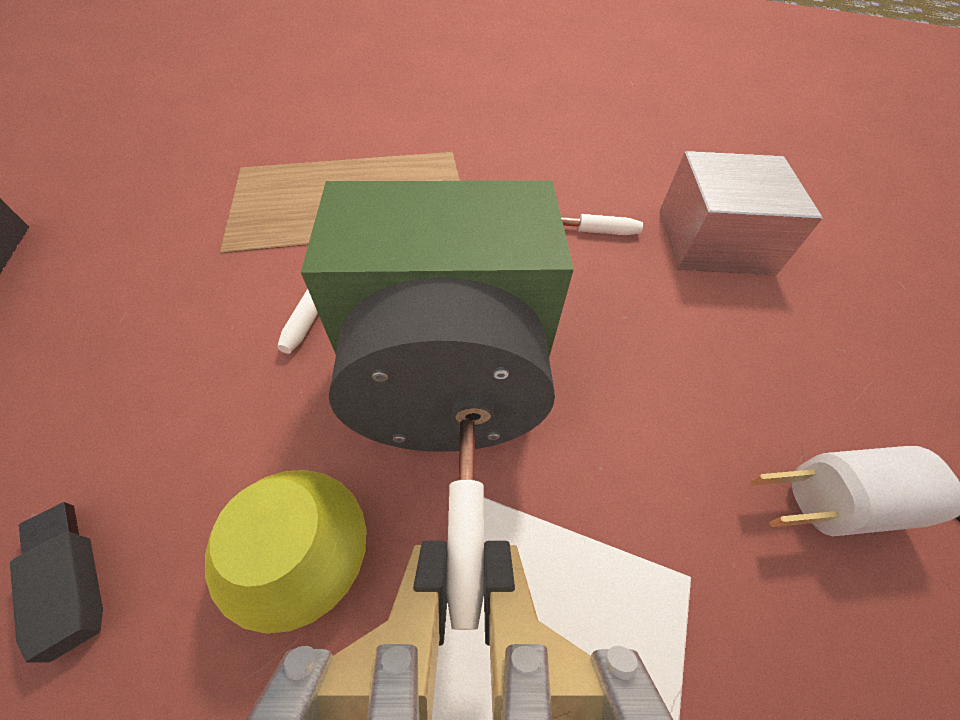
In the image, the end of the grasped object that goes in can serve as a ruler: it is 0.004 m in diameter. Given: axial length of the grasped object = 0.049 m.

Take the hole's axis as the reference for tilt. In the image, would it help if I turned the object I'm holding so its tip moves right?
No
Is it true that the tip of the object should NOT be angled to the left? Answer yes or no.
no
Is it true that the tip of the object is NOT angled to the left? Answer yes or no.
yes
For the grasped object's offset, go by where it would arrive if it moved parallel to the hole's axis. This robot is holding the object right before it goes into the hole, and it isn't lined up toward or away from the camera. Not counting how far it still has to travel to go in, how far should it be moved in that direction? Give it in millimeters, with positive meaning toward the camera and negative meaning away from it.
-1.5 mm
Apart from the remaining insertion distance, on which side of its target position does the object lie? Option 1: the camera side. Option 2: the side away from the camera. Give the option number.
1
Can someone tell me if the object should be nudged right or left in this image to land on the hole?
It should be nudged right.
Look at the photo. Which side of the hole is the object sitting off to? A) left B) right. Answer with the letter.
A
